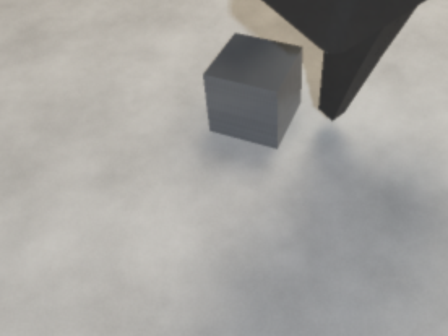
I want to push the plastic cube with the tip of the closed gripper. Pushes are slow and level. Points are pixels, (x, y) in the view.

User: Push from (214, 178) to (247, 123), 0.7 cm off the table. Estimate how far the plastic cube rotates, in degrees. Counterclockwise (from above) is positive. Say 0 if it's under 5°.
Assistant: 0
